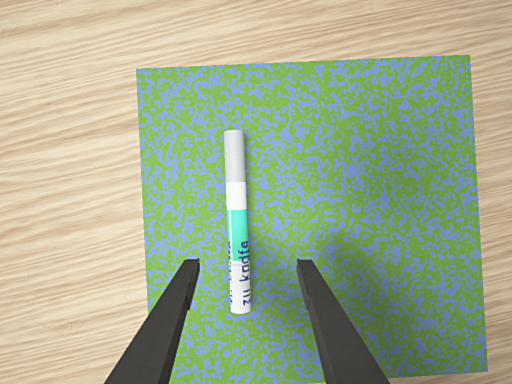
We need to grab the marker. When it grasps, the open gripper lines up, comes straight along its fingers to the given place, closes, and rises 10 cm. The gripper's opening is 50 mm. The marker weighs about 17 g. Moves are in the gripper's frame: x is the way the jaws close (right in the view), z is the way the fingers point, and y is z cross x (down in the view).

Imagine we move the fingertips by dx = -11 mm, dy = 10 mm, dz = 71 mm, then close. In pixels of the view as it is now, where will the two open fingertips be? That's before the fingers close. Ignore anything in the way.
(200, 222) and (267, 222)

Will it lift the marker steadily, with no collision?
No

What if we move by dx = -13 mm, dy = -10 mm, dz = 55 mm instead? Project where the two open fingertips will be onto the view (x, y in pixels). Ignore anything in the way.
(191, 206) and (266, 206)

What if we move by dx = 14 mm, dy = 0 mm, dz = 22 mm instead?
(228, 243) and (314, 243)

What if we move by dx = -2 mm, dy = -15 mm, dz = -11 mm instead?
(191, 250) and (298, 250)

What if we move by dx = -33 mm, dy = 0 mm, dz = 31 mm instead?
(153, 235) and (236, 236)
